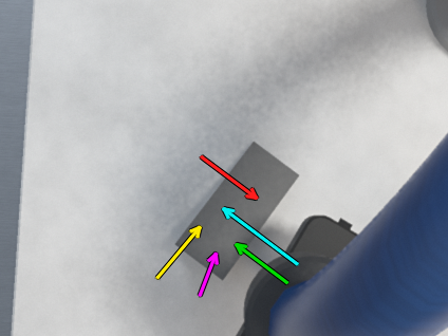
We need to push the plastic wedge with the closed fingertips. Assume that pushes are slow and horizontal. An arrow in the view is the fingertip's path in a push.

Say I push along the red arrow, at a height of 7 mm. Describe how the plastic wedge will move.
It slides, and turns clockwise by about 35° (seen from above).
